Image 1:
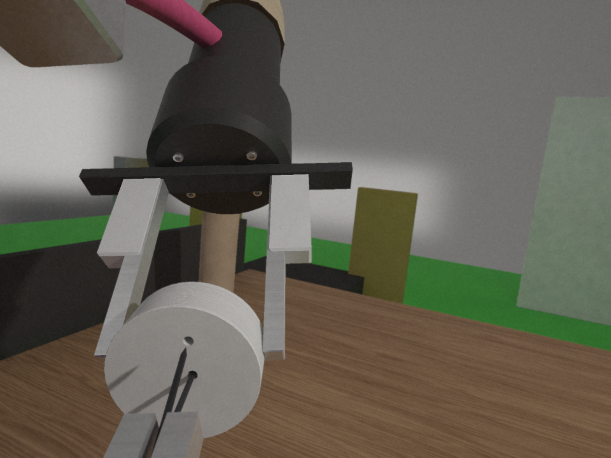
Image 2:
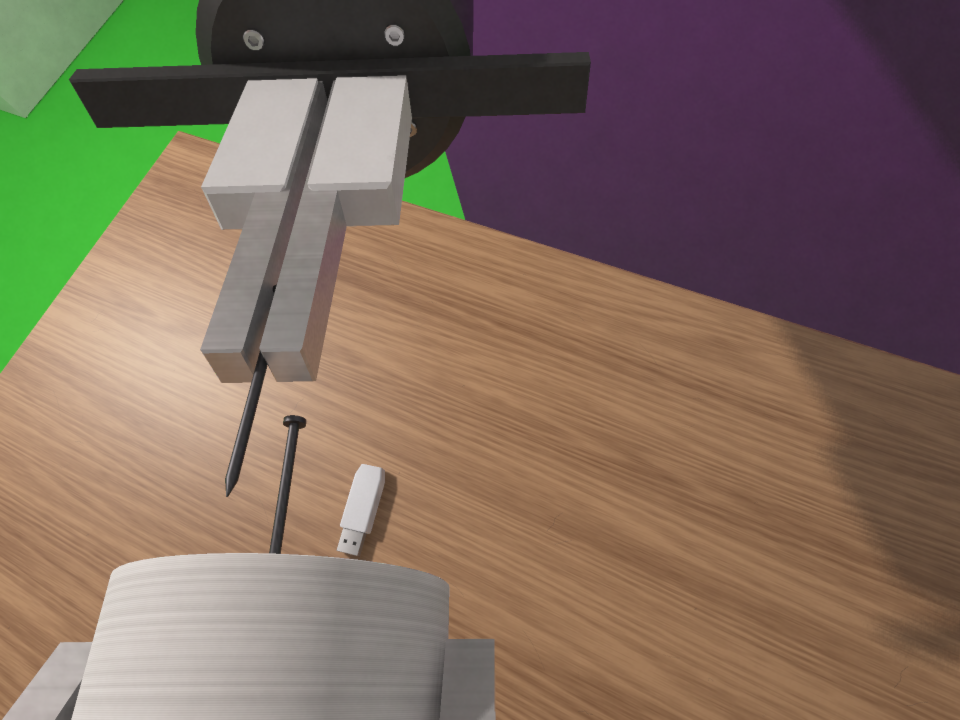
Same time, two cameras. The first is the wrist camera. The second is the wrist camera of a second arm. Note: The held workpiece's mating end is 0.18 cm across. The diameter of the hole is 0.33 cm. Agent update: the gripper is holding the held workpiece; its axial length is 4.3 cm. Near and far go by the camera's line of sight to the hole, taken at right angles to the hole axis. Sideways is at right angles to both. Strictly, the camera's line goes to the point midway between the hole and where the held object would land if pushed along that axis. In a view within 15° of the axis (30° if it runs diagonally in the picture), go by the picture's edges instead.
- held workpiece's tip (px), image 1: (185, 347)
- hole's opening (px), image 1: (188, 341)
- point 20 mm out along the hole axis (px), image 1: (167, 383)
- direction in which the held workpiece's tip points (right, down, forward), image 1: [-0.06, -0.48, 0.87]
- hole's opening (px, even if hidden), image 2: (240, 571)
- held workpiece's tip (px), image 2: (227, 496)
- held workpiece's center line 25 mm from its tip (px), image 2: (262, 364)
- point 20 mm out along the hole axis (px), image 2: (264, 436)
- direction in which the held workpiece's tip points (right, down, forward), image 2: [0.04, 0.75, -0.66]
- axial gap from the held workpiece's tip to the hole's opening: 9.5 mm
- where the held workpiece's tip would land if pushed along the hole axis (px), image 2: (213, 566)
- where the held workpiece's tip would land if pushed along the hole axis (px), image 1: (194, 330)

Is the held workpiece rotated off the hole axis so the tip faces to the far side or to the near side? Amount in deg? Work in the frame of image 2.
near side, 12 degrees

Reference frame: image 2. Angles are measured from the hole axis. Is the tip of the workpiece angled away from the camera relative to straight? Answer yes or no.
no

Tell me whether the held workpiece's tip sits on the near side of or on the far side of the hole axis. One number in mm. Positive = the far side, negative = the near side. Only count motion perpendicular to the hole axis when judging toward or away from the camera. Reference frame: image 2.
-2.6

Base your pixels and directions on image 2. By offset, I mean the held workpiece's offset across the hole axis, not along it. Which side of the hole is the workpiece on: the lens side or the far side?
the lens side
